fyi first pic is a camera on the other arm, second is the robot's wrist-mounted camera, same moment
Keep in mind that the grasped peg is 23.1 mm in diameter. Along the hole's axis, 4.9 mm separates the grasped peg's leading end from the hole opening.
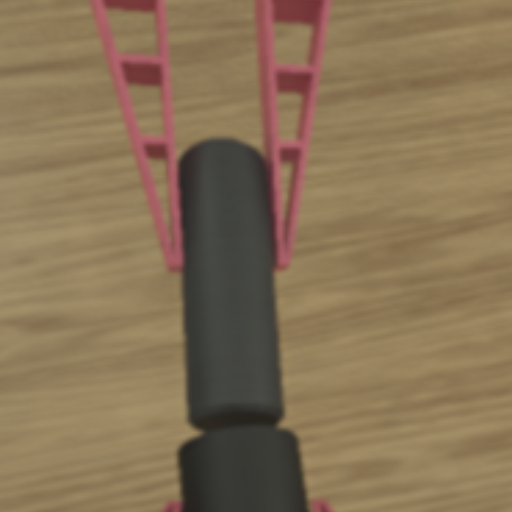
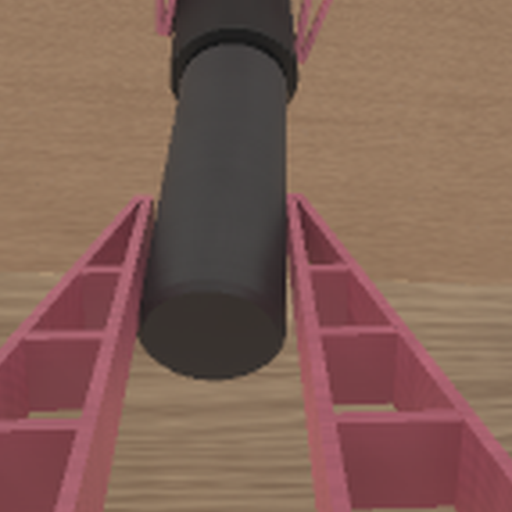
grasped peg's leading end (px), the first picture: (236, 424)
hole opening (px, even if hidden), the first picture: (238, 446)
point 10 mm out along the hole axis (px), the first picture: (233, 406)
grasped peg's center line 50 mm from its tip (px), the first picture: (225, 232)
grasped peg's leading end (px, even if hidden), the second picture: (234, 87)
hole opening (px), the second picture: (234, 80)
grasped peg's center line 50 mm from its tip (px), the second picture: (218, 248)
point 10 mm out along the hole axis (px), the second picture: (234, 108)
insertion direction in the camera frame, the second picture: [-0.04, -0.65, 0.76]
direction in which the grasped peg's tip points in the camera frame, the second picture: [0.01, -0.60, 0.80]
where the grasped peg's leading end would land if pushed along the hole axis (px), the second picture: (234, 73)
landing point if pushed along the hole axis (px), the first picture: (238, 443)
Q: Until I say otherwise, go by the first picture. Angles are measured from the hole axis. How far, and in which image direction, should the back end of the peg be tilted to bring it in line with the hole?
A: 4° to the left
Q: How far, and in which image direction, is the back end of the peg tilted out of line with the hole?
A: 4° to the right
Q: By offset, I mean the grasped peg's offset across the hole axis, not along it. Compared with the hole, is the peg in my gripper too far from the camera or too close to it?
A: It's too close to the camera.
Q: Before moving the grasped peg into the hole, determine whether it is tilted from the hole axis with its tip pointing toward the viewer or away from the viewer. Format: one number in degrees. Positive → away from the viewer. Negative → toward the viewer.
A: 3
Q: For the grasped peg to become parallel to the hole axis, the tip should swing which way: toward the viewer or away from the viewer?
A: toward
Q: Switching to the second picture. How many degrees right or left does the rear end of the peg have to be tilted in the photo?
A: 3° right.
